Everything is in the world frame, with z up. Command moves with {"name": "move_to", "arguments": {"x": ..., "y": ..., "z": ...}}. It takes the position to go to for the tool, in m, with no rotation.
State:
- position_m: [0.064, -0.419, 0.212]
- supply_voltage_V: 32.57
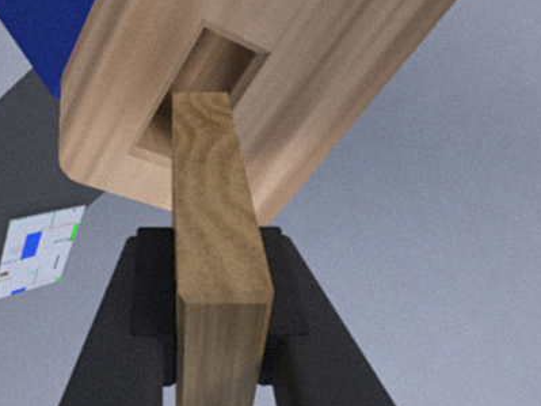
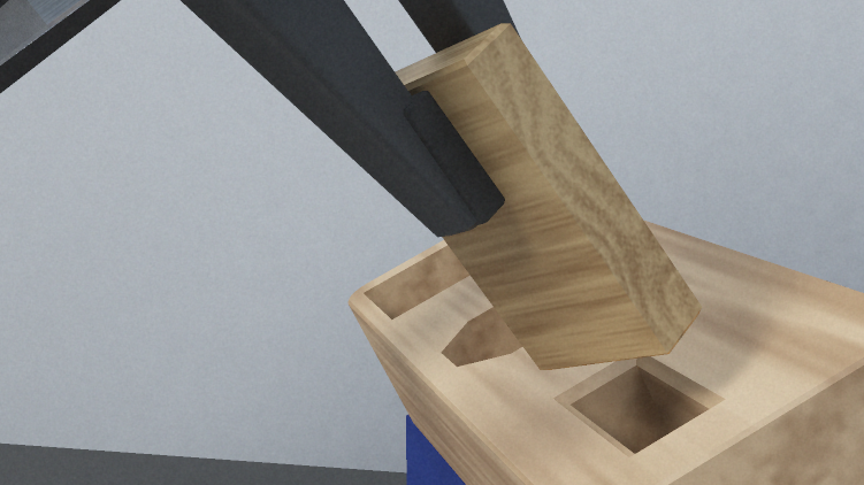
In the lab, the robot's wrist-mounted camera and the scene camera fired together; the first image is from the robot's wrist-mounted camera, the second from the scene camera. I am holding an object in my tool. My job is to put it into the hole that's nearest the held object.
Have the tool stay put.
{"name": "move_to", "arguments": {"x": 0.064, "y": -0.419, "z": 0.212}}
